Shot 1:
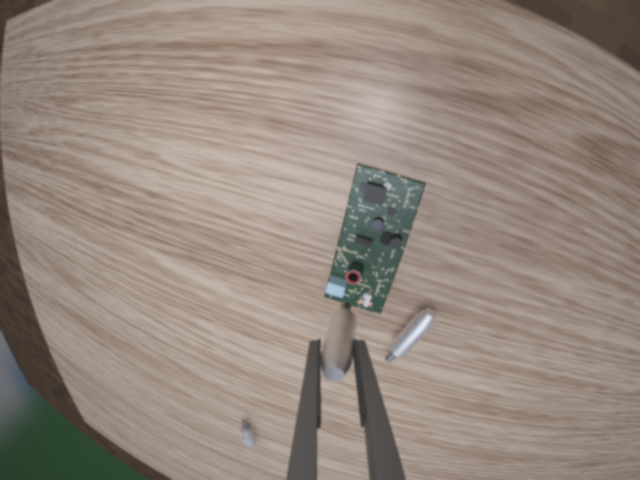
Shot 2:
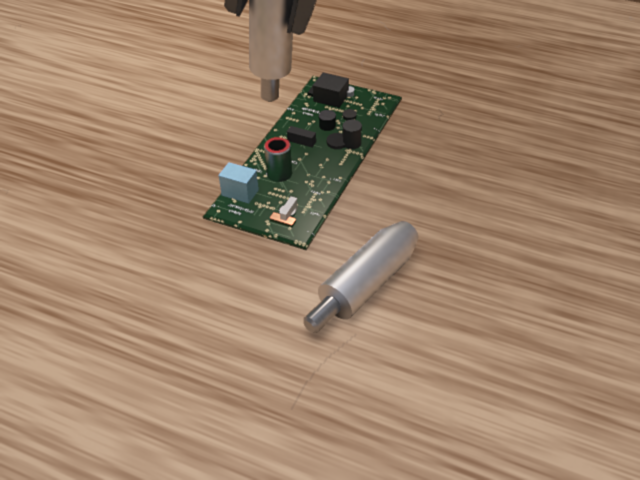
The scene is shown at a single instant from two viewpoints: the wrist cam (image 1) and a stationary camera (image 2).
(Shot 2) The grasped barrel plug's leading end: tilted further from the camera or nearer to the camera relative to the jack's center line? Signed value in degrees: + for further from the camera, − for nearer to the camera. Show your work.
Leading end at [269, 97]
30 mm back along its center line: [271, 8]
If it were straight, that would be at [261, 6]
The difference has a component of 1.7 px nearer to the camera
At about 1.9 px/mm, that's 1.7 / 1.9 = 0.9 mm
Its rear end leans asin(0.9 / 30) = 2° that way, so its leading end points further from the camera
=> 2

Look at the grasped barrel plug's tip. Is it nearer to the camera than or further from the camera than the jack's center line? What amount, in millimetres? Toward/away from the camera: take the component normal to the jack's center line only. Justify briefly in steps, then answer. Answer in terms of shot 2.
Shot 2: leading end at [269, 97], jack at [277, 145]
Shot 1: leading end at [345, 305], jack at [353, 277]
Let g be the gap along the axis, d the offset away from shot 2's camera, and s the offset to the right in shot 2
s ≈ -1.1 mm
In shot 2 it looks 14.1 mm out along the axis: 0.78 g + 0.63 d = 14.1
In shot 1 it looks 14.0 mm out along the axis: 0.5 g - 0.74 d - 0.45 s = 14.0
Solving: g = 21.2 mm, d = -3.9 mm
=> nearer, 3.9 mm
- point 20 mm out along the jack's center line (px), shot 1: [346, 297]
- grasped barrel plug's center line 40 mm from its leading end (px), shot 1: [335, 364]
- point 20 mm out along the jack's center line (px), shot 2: [272, 93]
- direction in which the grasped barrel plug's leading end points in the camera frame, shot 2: [-0.06, 0.68, 0.73]
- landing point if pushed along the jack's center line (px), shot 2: [274, 153]
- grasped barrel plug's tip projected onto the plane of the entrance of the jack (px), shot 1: [353, 284]
